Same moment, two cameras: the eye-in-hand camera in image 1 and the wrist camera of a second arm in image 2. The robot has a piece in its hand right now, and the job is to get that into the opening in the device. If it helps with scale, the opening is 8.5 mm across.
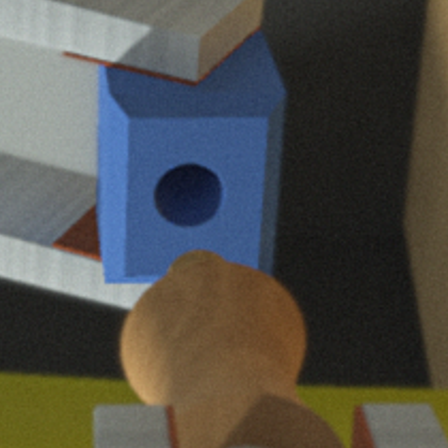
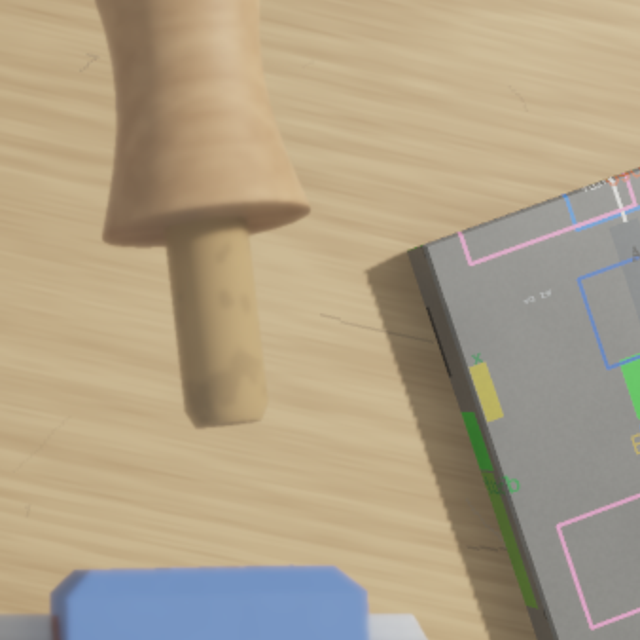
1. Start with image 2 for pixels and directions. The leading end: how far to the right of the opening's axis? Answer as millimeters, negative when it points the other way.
+4
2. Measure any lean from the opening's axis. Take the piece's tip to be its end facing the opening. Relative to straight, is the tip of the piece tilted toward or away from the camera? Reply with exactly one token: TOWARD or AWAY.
AWAY
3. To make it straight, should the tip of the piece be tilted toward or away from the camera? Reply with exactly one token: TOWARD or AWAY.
TOWARD
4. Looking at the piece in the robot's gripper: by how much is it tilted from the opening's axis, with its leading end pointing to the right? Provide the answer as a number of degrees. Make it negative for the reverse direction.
+4.9
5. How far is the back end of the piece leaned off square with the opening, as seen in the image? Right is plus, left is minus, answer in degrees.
-4.9°
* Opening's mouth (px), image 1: (189,195)
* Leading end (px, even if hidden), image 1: (197,274)
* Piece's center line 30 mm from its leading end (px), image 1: (224,396)
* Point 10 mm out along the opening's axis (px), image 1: (198,233)
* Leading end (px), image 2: (228,423)
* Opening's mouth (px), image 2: (192,568)
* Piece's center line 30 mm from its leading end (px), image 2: (191,103)
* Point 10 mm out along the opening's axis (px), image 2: (189,459)
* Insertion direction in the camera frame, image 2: [0.02, 1.00, -0.05]
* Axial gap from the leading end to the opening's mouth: 13 mm
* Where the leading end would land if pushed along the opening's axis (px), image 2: (232,567)
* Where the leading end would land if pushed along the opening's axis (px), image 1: (186,222)
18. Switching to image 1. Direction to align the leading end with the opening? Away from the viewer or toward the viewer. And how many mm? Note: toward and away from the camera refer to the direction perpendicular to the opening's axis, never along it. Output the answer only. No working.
Toward, 4 mm
